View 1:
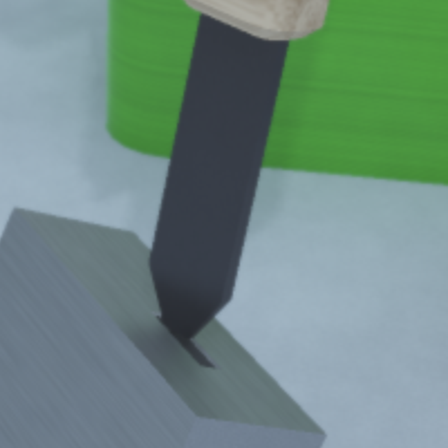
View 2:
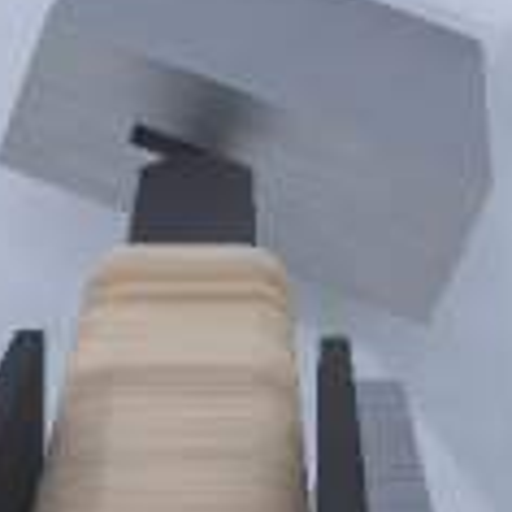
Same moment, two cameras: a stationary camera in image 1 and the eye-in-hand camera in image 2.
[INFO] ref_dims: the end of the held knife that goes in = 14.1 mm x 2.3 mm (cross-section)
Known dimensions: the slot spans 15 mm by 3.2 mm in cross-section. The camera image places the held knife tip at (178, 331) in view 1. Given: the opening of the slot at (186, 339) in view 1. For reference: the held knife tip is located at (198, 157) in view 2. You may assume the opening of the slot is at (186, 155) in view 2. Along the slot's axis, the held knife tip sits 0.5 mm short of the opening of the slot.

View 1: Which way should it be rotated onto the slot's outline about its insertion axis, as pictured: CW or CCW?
CW
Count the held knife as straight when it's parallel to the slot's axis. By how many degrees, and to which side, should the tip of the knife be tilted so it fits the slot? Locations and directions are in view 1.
11° to the left
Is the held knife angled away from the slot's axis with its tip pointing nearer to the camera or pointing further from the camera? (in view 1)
further
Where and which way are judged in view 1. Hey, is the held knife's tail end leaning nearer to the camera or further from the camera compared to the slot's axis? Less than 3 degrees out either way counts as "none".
nearer
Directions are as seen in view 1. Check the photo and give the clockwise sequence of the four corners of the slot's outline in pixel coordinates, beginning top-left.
(154, 312), (171, 315), (219, 367), (201, 365)
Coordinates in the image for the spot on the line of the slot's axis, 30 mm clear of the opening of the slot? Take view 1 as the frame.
(271, 156)
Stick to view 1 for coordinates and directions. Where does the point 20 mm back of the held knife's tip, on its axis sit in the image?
(206, 204)
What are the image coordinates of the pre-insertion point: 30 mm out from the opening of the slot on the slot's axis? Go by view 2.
(147, 286)
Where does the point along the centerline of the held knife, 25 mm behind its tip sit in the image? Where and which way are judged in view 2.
(193, 224)
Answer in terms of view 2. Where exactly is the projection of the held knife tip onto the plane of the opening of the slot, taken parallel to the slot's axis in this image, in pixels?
(198, 155)
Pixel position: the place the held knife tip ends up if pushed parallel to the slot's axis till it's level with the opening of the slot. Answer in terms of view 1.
(177, 334)
